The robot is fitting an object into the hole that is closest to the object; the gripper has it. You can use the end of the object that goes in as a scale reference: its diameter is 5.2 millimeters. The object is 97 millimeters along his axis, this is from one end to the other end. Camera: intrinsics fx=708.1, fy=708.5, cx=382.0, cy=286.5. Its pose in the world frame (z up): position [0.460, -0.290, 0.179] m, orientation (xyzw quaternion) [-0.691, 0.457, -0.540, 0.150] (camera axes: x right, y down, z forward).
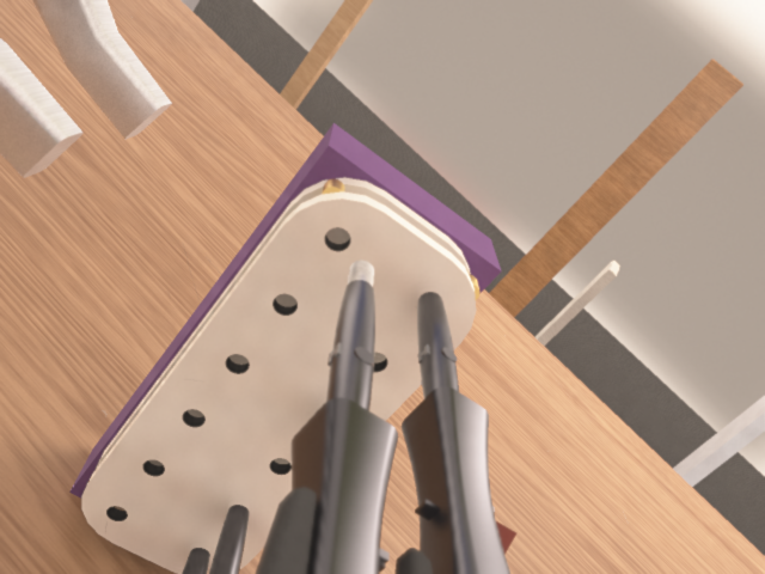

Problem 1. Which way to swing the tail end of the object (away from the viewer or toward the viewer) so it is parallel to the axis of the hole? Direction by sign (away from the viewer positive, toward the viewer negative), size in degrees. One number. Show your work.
If it were straight, the object would be seen about 27° from end-on
It's seen about 28° from end-on
Its tail end leans 28 - 27 = 1° away from the viewer, so its tip points toward the viewer
Answer: -1
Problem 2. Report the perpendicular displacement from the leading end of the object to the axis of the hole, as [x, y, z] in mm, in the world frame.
[0.0, 5.7, -1.8]
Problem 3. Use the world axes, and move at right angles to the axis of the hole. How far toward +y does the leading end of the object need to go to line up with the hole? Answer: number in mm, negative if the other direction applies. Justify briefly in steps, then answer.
Move to the right ≈ -5.8 mm, along [0.00, -0.85, 0.52]
Move away from the viewer ≈ -1.5 mm, along [0.00, -0.52, -0.85]
y: -5.8 × -0.85 + -1.5 × -0.52 = 5.7 mm
Answer: 5.7
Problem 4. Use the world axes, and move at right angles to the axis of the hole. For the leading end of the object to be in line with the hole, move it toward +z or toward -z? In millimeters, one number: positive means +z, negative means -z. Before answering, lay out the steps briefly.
Move to the right ≈ -5.8 mm, along [0.00, -0.85, 0.52]
Move away from the viewer ≈ -1.5 mm, along [0.00, -0.52, -0.85]
z: -5.8 × 0.52 + -1.5 × -0.85 = -1.7 mm
Answer: -1.7
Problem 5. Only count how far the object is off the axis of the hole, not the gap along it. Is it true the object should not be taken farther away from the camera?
Yes
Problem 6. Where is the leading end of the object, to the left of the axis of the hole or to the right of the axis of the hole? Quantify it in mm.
right, 5.8 mm
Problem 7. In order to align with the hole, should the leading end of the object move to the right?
no
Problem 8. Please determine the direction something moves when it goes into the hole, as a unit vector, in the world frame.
[1.00, 0.00, 0.00]
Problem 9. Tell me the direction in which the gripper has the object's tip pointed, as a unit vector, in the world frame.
[1.00, -0.01, 0.03]
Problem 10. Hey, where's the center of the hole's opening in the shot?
(337, 239)
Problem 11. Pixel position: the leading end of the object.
(361, 270)
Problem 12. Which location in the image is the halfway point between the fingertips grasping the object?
(357, 528)
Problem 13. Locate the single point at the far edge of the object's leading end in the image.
(360, 281)
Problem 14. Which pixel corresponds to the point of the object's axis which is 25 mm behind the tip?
(355, 335)
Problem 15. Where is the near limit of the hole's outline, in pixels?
(338, 227)
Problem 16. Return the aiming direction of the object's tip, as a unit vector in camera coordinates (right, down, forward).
[0.02, -0.49, 0.87]
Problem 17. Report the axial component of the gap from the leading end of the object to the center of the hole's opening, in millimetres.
11.3 mm
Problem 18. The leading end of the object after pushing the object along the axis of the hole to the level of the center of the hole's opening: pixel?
(363, 248)
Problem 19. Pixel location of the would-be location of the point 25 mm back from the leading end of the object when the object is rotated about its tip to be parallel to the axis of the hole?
(358, 333)
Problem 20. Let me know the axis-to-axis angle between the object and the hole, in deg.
2 degrees
